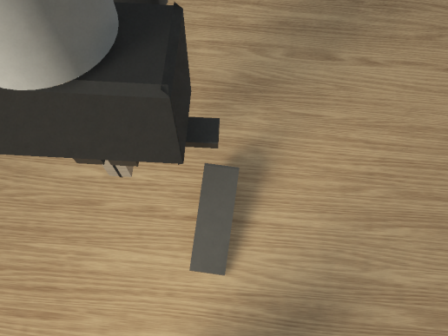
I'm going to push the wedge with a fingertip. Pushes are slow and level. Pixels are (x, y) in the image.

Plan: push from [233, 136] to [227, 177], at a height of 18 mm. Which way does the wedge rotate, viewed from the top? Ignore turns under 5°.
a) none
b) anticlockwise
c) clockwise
a
